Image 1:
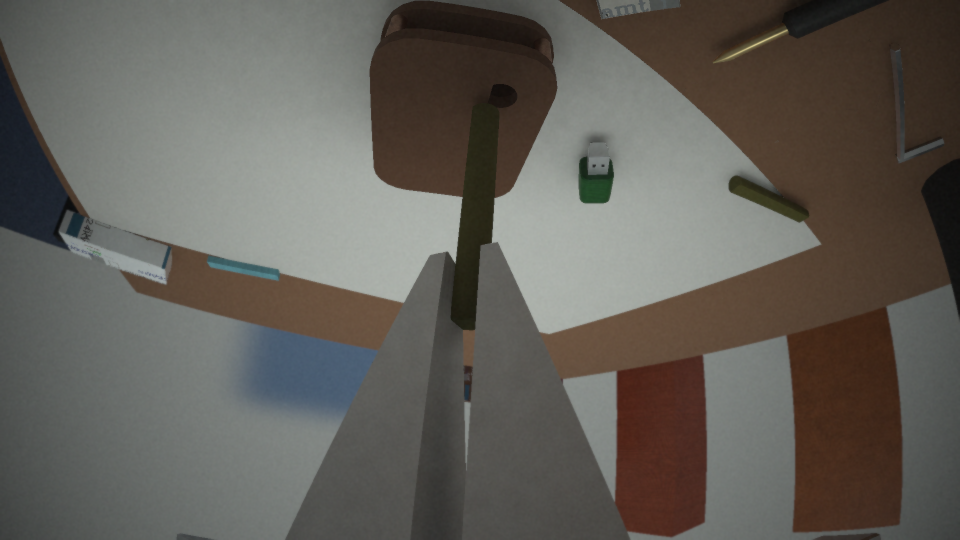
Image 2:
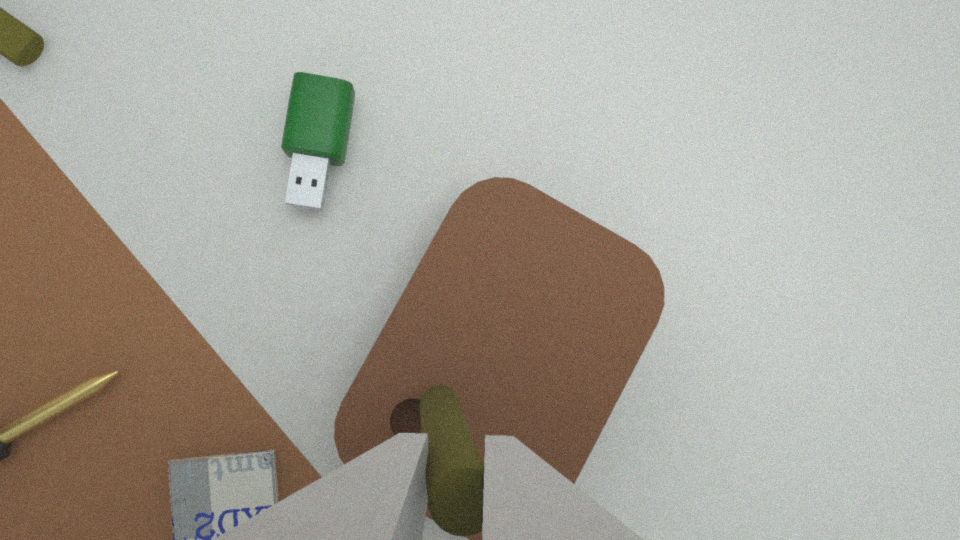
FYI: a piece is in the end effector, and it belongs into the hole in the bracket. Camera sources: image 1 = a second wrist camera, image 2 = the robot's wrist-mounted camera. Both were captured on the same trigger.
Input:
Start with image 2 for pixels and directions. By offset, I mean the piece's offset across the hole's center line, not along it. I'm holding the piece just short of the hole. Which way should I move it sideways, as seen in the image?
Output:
Left.
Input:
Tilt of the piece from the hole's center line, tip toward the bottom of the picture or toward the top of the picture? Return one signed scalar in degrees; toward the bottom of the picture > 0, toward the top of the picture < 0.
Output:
-1.7
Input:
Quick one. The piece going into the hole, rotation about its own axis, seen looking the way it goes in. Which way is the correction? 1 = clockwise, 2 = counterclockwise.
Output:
1
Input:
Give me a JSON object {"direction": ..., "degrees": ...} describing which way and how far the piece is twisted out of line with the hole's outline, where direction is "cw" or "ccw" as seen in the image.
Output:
{"direction": "ccw", "degrees": 28.1}
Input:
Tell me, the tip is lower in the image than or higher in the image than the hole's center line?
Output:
higher
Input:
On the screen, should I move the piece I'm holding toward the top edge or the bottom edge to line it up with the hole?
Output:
bottom
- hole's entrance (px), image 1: (500, 96)
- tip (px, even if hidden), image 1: (484, 112)
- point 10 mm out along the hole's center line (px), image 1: (499, 121)
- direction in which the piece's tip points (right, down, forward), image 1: [0.07, -0.91, 0.40]
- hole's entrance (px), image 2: (412, 421)
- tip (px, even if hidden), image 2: (440, 405)
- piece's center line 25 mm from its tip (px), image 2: (446, 431)
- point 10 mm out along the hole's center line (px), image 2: (412, 429)
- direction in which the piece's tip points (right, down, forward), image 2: [-0.10, 0.02, 0.99]
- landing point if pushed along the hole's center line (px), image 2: (439, 404)
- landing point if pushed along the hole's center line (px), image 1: (484, 107)
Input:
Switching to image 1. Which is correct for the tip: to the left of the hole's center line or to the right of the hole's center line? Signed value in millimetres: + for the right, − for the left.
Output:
-4
